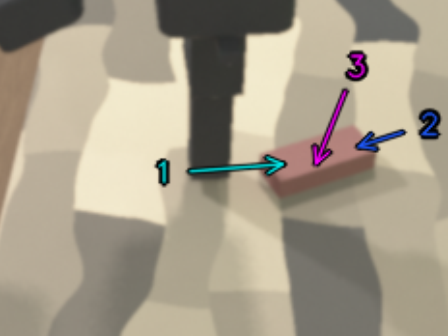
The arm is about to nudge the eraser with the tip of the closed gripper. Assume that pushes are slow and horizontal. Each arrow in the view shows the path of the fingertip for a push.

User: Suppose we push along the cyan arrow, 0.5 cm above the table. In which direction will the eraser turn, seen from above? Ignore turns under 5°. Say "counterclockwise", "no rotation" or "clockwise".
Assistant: no rotation
